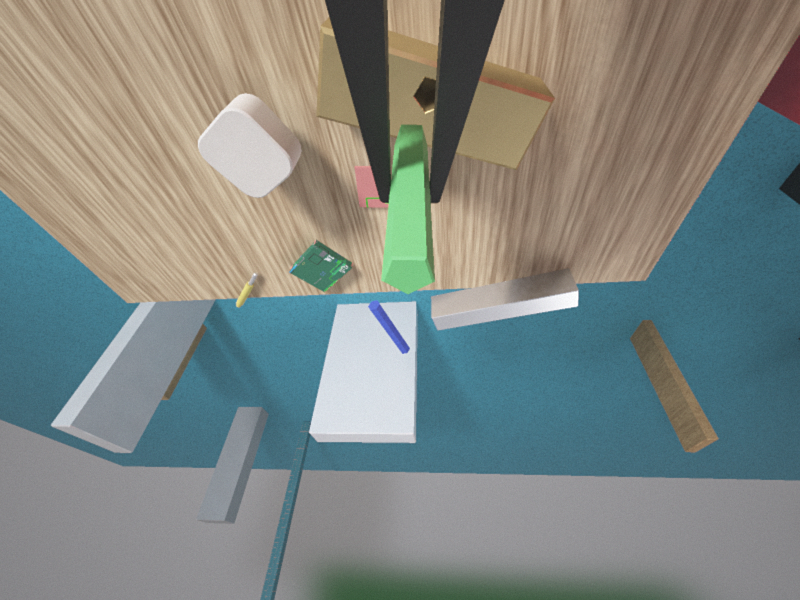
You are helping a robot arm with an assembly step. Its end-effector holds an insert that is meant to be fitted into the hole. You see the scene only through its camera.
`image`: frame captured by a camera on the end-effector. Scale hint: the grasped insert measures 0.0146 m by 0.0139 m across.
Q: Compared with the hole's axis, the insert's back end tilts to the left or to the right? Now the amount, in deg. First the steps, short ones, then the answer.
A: Tip at (411, 139)
50 mm back along its center line: (409, 198)
If it were straight, that would be at (407, 202)
The difference has a component of 2.4 px to the right
At about 2.91 px/mm, that's 2.4 / 2.91 = 0.8 mm
Its back end leans asin(0.8 / 50) = 1° that way, so its tip points to the left
Answer: right, 1°

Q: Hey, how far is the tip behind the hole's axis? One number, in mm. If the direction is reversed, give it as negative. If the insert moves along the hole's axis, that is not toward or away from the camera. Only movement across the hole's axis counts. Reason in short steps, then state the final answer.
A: Tip at (411, 139), hole at (430, 95)
Gap along the axis ≈ 36.7 mm
Pushed straight in, it lands at (412, 107)
Its miss has a component of 12.5 px away from the viewer
Scale that way ≈ 2.17 px/mm
Offset = 12.5 / 2.17 = 5.8 mm
Answer: 5.8

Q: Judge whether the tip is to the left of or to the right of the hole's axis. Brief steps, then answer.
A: Tip at (411, 139), hole at (430, 95)
Gap along the axis ≈ 36.7 mm
Pushed straight in, it lands at (412, 107)
Its miss has a component of 17.2 px to the left
Scale that way ≈ 1.97 px/mm
Offset = 17.2 / 1.97 = 8.7 mm
Answer: left

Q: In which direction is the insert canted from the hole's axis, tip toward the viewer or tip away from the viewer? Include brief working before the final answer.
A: Tip at (411, 139)
50 mm back along its center line: (409, 198)
If it were straight, that would be at (407, 202)
The difference has a component of 3.4 px toward the viewer
At about 2.56 px/mm, that's 3.4 / 2.56 = 1.3 mm
Its back end leans asin(1.3 / 50) = 1° that way, so its tip points away from the viewer
Answer: away

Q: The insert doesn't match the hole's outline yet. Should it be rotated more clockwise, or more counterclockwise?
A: It should be rotated more clockwise.
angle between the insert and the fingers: 90°
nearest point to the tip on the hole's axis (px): (431, 125)
